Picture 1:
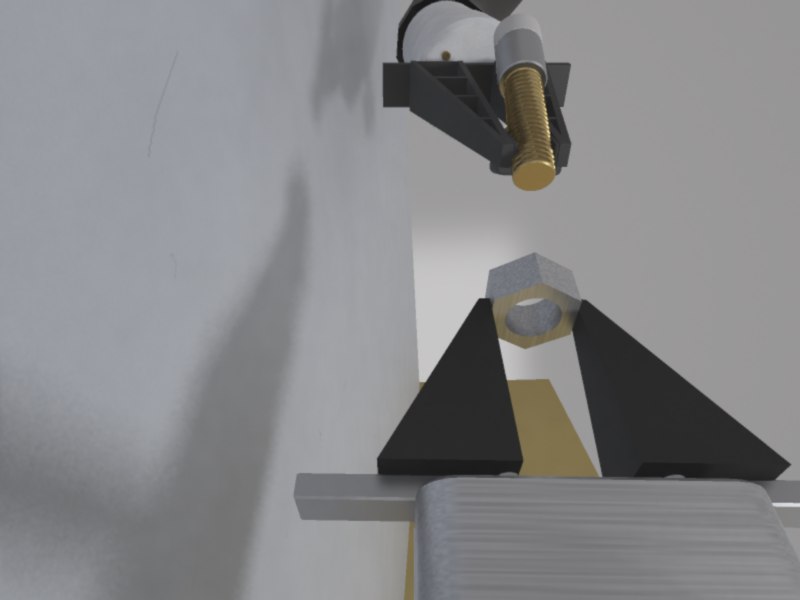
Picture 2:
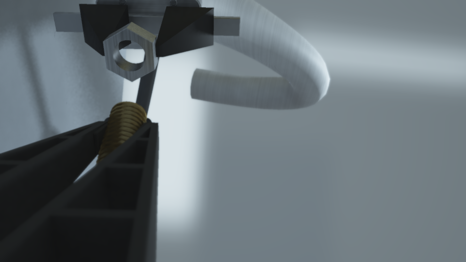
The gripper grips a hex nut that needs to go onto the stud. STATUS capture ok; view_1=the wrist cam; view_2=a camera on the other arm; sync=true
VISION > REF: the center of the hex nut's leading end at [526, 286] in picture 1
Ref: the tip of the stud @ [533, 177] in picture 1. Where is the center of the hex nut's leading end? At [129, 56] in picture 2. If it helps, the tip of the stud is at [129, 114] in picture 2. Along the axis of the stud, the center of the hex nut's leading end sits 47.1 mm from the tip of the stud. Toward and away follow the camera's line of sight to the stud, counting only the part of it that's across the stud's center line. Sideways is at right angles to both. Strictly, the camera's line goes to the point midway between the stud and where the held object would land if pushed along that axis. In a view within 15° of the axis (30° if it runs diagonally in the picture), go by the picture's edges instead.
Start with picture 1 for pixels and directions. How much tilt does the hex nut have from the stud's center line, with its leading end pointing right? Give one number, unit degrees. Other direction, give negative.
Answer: -5
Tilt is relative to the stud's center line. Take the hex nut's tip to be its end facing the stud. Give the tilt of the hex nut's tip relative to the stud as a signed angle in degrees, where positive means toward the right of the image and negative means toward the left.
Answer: -5°
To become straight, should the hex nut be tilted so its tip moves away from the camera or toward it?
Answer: It should be tilted so its tip moves toward the camera.
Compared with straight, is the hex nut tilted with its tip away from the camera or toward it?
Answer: It's tilted with its tip away from the camera.
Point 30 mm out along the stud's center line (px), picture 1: [541, 242]
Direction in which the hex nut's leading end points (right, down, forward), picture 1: [0.02, -0.71, 0.70]
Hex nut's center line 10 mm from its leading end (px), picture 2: [132, 50]
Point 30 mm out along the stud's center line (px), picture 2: [137, 76]
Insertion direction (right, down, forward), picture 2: [0.06, 0.67, -0.74]
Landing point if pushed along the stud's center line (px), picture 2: [114, 112]
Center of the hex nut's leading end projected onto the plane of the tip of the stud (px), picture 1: [516, 178]
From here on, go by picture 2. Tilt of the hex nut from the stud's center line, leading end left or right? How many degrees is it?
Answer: Left, 6 degrees
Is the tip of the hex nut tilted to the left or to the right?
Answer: The tip is tilted to the left.
